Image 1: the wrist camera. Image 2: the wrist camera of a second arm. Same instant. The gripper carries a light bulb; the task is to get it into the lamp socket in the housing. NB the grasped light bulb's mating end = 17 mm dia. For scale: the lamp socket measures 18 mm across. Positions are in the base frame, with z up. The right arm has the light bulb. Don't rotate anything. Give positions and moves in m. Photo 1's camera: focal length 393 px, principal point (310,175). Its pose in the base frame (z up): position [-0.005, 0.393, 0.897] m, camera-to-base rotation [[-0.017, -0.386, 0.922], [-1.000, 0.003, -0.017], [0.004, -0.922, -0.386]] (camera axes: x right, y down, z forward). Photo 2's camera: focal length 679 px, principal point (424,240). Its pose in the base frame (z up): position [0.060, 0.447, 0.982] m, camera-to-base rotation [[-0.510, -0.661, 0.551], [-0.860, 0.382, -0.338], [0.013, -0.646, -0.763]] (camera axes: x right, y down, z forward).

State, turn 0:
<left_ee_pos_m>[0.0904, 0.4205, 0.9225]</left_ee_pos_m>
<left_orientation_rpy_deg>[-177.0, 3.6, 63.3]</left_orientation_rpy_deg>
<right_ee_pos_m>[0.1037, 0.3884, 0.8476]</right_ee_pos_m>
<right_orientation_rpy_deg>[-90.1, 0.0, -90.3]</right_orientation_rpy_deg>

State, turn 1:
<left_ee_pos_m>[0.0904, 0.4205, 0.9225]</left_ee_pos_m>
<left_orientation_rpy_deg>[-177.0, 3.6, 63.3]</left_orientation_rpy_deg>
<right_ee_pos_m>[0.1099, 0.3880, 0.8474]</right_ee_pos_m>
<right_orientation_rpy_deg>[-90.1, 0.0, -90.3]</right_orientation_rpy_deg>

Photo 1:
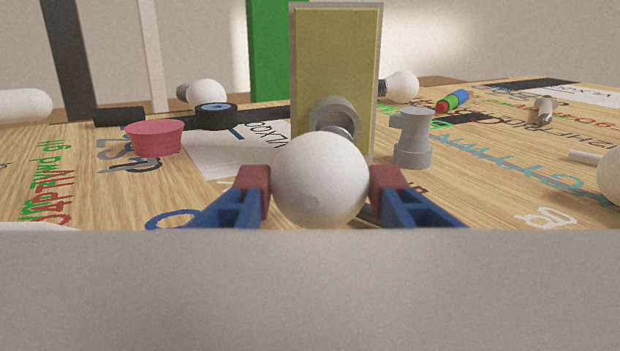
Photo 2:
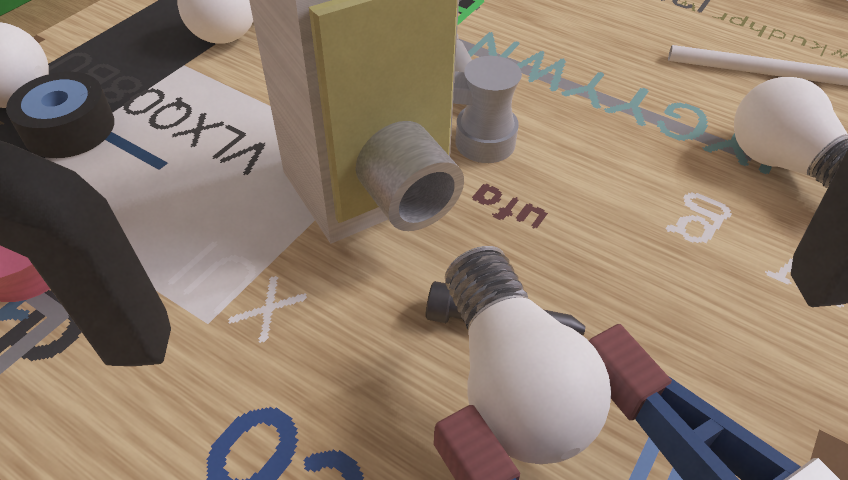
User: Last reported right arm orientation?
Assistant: [-90.1, 0.0, -90.3]
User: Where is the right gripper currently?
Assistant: [0.1099, 0.3880, 0.8474]
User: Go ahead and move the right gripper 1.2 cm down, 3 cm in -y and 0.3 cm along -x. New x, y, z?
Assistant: [0.1069, 0.3580, 0.8354]
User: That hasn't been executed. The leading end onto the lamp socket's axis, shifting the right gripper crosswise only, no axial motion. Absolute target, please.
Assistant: [0.1099, 0.3851, 0.8458]
